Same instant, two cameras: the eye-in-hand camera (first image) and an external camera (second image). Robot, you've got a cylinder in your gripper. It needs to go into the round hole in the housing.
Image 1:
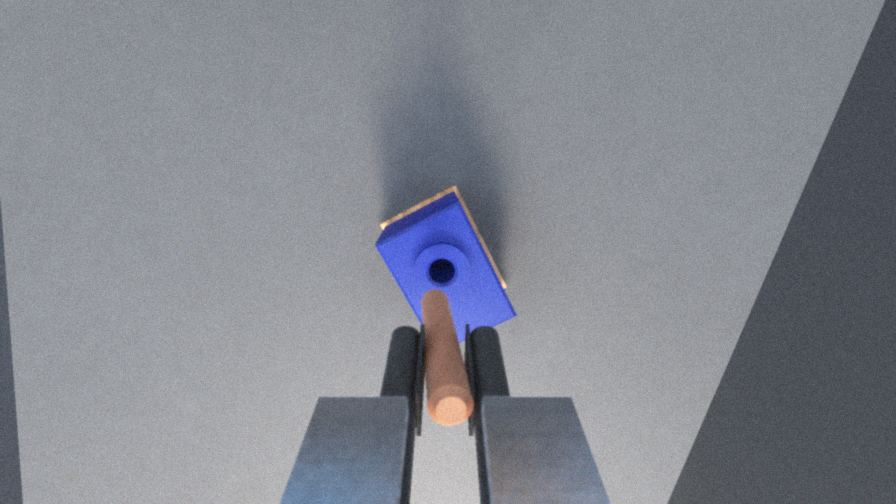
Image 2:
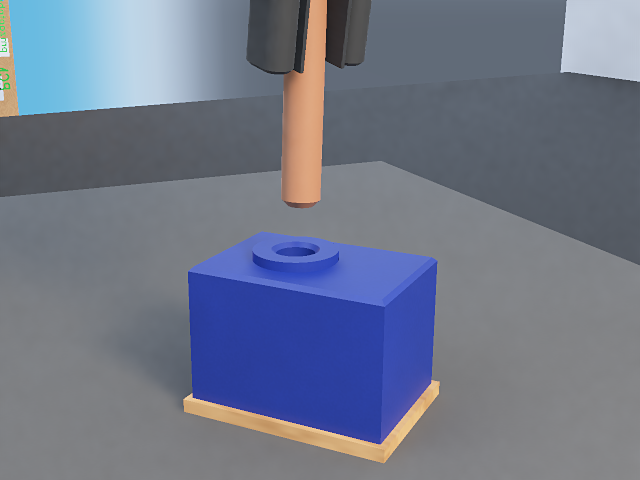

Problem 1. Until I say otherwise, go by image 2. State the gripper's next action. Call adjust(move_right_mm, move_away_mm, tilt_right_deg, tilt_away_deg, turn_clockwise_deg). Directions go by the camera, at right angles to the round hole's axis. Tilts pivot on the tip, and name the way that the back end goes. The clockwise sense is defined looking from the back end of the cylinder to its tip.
adjust(-1.2, 7.2, -2, -3, 0)
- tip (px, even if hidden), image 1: (434, 300)
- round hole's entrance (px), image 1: (442, 272)
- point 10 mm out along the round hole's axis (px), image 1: (442, 280)
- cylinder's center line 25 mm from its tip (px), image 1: (438, 329)
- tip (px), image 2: (300, 205)
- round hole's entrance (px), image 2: (295, 248)
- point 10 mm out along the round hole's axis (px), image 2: (295, 213)
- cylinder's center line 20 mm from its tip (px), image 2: (302, 128)
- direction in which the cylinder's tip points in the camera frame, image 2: [-0.03, 0.97, 0.25]
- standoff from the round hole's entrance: 14.1 mm
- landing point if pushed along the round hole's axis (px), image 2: (300, 257)
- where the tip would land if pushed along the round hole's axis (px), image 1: (434, 287)
